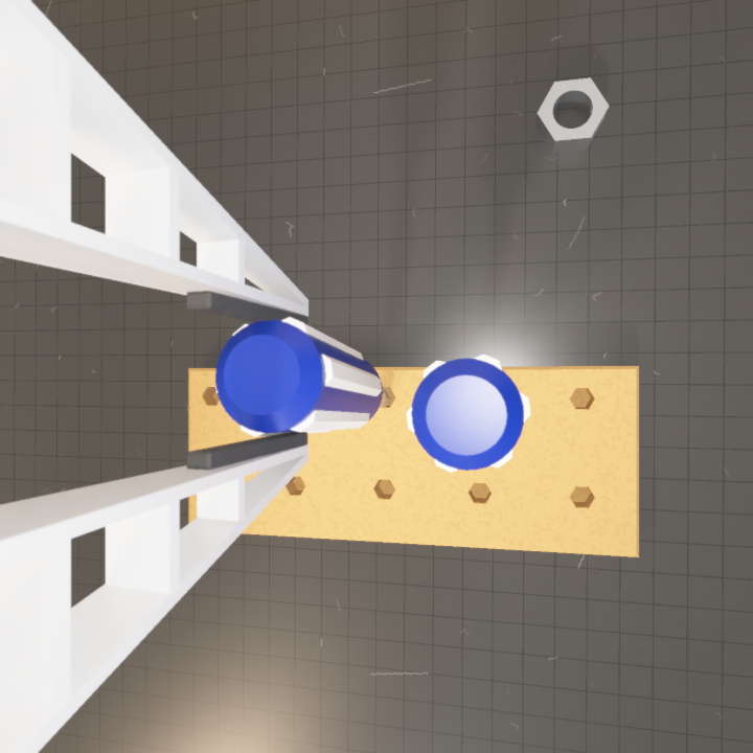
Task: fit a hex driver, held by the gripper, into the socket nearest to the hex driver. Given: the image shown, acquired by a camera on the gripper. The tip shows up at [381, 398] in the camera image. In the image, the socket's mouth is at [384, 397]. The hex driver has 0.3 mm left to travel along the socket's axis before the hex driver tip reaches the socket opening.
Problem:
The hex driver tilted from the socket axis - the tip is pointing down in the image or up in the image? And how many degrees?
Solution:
down, 4 degrees
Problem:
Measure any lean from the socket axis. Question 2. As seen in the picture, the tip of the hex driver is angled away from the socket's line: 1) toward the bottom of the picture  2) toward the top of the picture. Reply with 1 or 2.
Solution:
1
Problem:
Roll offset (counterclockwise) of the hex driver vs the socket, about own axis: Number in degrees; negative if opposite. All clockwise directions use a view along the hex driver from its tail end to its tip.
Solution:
0
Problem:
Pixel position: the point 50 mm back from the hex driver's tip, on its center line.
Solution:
[344, 391]
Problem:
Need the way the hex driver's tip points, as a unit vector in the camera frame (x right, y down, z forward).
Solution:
[0.19, 0.07, 0.98]
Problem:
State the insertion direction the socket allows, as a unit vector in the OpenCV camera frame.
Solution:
[0.20, 0.00, 0.98]
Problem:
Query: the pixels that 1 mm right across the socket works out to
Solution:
2.8
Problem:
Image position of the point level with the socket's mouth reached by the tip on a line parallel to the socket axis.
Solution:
[381, 398]
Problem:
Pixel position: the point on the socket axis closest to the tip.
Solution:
[384, 397]
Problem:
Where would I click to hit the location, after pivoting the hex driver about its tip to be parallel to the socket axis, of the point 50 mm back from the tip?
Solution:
[342, 405]
